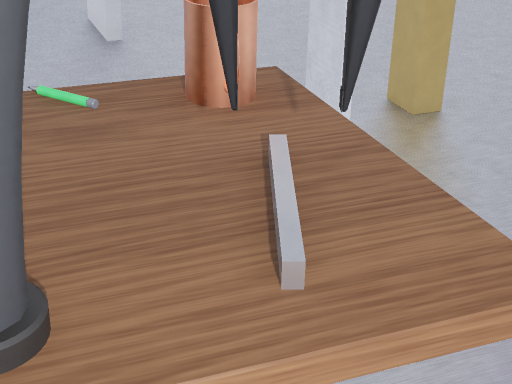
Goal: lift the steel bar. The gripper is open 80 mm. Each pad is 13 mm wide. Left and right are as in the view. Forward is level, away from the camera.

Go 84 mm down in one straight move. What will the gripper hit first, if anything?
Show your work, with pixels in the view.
Path of the gripper's tip: (288, 108) to (284, 204)
Height above the table: 93 mm to 9 mm
Nothing is in the way.
Answer: Nothing
